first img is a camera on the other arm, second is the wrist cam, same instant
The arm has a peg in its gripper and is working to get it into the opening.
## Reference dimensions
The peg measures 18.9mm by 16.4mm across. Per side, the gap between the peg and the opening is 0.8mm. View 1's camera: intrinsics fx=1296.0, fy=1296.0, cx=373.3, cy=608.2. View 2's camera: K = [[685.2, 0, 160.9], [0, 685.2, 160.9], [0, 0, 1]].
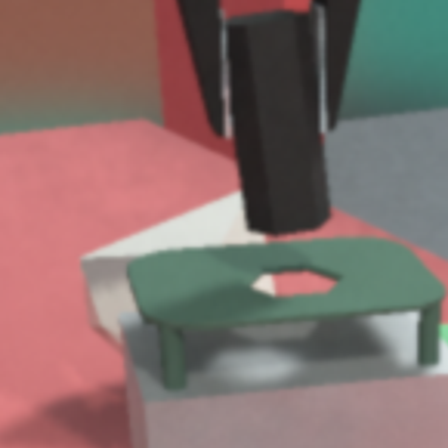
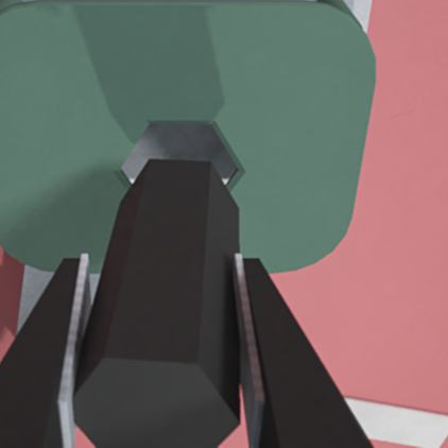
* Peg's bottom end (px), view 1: [289, 224]
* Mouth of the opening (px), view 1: [293, 279]
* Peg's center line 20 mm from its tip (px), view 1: [276, 127]
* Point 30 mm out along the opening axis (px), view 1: [289, 137]
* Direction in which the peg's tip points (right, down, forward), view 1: [0.10, 0.84, 0.53]
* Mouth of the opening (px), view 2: [179, 171]
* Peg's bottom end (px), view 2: [179, 205]
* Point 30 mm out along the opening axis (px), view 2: [184, 287]
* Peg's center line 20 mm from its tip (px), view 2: [168, 287]
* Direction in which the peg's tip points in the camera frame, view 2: [0.10, -0.49, 0.87]
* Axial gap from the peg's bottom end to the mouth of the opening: 12 mm
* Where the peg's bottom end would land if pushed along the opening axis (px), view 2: [177, 166]
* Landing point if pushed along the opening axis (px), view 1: [291, 278]
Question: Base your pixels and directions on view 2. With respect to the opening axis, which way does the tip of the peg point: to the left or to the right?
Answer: Right
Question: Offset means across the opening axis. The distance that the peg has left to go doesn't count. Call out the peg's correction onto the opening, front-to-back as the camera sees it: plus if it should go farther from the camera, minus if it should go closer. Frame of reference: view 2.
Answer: +1 mm
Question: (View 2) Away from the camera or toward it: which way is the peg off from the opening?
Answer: toward
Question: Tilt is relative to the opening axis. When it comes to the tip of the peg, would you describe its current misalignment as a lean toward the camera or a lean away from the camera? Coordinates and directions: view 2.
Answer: Away
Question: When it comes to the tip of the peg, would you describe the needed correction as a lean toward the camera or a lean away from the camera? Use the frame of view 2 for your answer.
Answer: Toward
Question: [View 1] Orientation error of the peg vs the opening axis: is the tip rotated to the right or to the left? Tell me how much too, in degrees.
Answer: 6° right
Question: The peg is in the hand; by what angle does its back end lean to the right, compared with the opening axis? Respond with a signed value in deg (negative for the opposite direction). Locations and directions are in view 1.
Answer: -6
